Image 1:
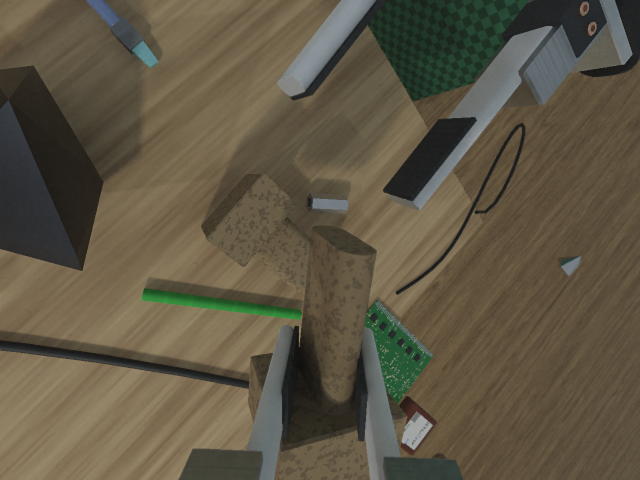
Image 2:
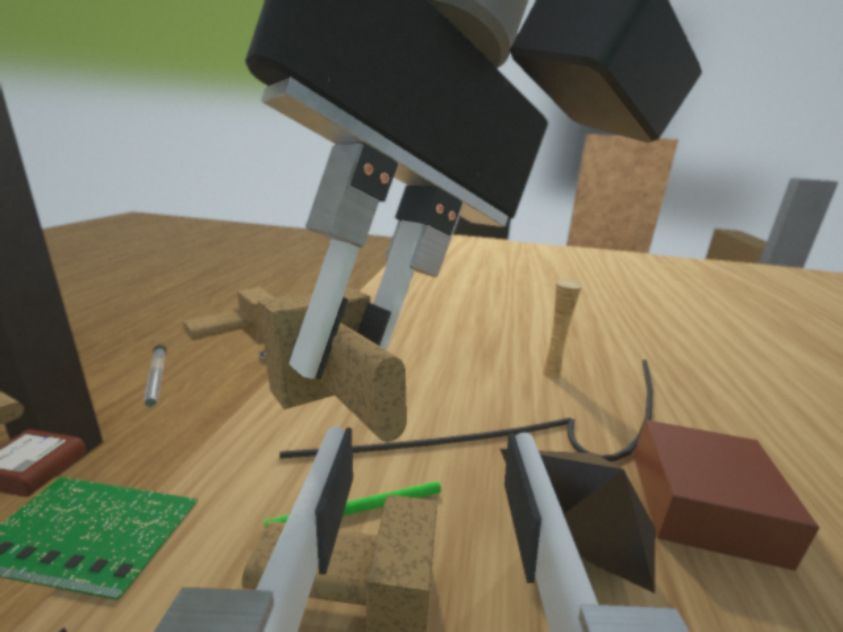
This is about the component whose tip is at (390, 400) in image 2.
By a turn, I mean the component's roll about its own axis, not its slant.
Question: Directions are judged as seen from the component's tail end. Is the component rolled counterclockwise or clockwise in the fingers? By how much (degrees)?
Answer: 25° clockwise
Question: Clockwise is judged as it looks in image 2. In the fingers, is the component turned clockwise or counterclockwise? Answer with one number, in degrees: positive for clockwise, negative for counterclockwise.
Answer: -25
